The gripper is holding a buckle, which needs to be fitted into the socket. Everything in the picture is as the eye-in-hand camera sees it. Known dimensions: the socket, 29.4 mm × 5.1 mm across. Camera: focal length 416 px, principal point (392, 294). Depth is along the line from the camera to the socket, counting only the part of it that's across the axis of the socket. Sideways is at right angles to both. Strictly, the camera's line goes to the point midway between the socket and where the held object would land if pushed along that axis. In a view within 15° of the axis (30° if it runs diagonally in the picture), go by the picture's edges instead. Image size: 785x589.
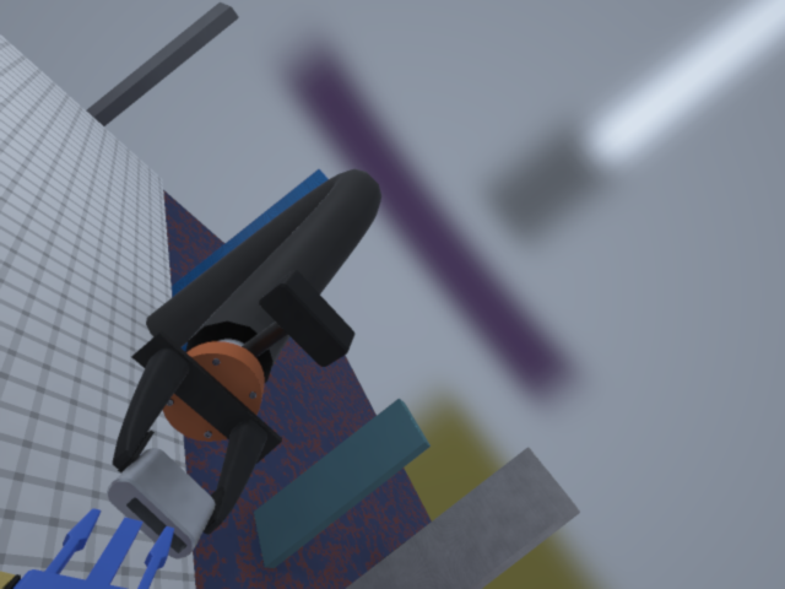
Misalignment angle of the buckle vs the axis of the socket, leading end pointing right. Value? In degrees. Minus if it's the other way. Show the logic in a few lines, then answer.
Leading end at (131, 524)
20 mm back along its center line: (103, 573)
If it were straight, that would be at (95, 569)
The difference has a component of 8.7 px right
At about 3.65 px/mm, that's 8.7 / 3.65 = 2.4 mm
Its rear end leans asin(2.4 / 20) = 7° that way, so its leading end points left
Final answer: -7
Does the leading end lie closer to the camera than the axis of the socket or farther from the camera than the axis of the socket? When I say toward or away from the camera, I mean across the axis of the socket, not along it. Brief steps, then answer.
Leading end at (131, 524), socket at (156, 525)
Gap along the axis ≈ 31.2 mm
Pushed straight in, it lands at (170, 475)
Its miss has a component of 50.0 px closer to the camera
Scale that way ≈ 2.5 px/mm
Offset = 50.0 / 2.5 = 20.0 mm
Final answer: closer
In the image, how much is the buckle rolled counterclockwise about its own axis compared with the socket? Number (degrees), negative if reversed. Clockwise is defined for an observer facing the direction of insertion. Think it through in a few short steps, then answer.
Across its leading end, its midline runs from (89, 514) to (172, 534)
Matched to the socket, that would run from (99, 500) to (162, 547)
So it's rolled about 25° counterclockwise
Final answer: 25
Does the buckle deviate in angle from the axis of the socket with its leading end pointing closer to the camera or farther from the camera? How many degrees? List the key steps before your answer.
If it were straight, the buckle would be seen about 38° from end-on
It's seen about 39° from end-on
Its rear end leans 39 - 38 = 1° farther from the camera, so its leading end points closer to the camera
Final answer: closer, 1°
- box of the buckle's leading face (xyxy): [86, 507, 174, 540]
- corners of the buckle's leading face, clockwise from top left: (92, 507), (174, 528), (169, 540), (86, 520)
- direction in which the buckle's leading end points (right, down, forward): [-0.21, -0.15, 0.97]
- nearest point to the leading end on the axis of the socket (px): (114, 585)
